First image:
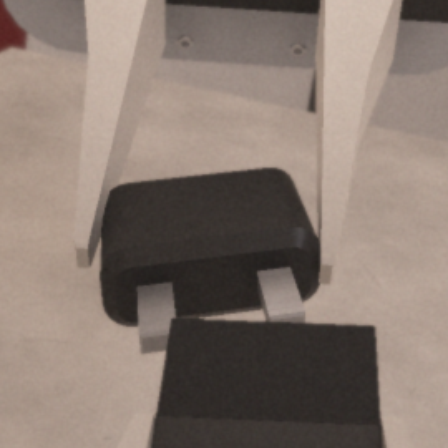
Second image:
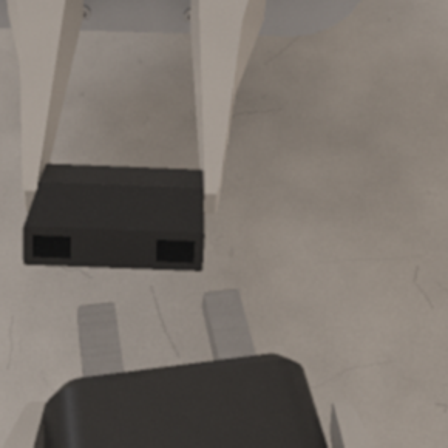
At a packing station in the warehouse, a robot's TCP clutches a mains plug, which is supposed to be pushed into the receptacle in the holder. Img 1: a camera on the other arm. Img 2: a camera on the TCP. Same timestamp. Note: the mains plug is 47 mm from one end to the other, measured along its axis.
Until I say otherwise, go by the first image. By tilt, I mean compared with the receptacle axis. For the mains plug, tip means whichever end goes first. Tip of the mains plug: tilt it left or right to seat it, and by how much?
Left by 11°

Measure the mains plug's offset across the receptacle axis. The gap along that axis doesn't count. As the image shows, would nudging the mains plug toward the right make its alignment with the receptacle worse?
No

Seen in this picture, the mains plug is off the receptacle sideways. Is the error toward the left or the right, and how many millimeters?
Toward the left, 8 mm

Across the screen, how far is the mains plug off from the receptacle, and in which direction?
8 mm to the left

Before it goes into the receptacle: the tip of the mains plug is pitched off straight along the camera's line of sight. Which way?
Toward the lens

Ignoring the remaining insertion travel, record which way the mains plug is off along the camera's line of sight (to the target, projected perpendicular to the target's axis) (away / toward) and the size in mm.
Away, 8 mm
